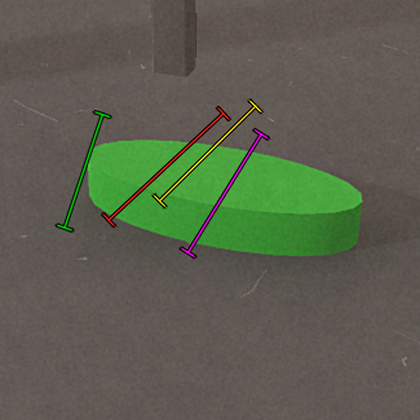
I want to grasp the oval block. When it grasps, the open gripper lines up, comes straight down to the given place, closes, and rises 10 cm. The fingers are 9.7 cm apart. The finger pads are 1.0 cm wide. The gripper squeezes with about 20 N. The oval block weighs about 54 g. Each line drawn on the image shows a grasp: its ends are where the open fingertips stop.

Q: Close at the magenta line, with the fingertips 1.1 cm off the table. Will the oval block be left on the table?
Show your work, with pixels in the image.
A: Open fingertips: (188, 252) and (261, 134)
Way in: clear.
The fingers overlap it by 0.5 cm from their tips.
Width at the pads: 4.5 cm
Once gripped, the pads press on it head-on.
Weight: about 54 g
Center of mass: (219, 194), 0.3 cm horizontally from the middle of where it's gripped
The pads can hold that.
Answer: No
